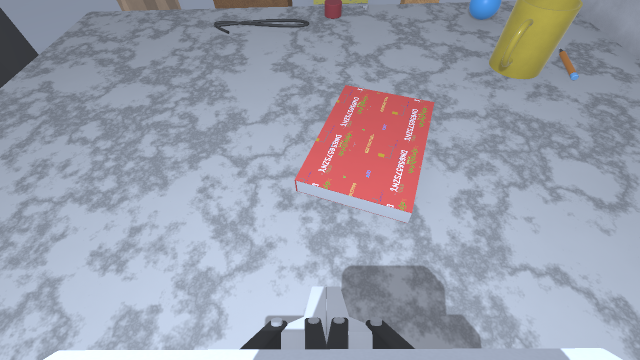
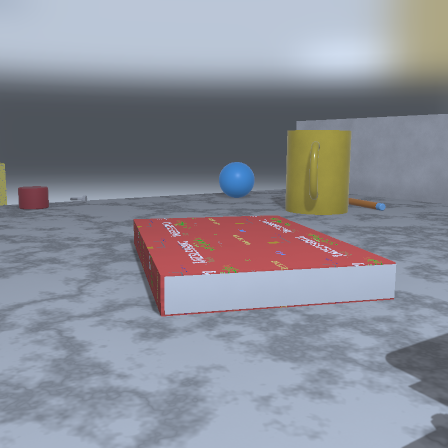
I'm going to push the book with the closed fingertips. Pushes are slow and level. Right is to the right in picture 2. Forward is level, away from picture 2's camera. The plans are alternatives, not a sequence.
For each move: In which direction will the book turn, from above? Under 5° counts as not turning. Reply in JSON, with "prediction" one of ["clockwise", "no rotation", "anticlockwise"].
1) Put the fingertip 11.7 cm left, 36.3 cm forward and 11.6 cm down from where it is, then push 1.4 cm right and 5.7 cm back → {"prediction": "no rotation"}
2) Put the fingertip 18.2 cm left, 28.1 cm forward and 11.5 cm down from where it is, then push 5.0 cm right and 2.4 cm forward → {"prediction": "clockwise"}
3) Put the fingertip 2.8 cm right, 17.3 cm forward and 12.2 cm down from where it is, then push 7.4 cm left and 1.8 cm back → {"prediction": "clockwise"}
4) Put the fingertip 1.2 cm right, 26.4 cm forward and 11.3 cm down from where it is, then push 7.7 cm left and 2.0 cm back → {"prediction": "no rotation"}
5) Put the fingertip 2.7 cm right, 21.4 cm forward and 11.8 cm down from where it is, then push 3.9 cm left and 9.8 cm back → {"prediction": "clockwise"}
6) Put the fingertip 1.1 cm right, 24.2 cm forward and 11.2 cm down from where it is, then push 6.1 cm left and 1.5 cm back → {"prediction": "clockwise"}
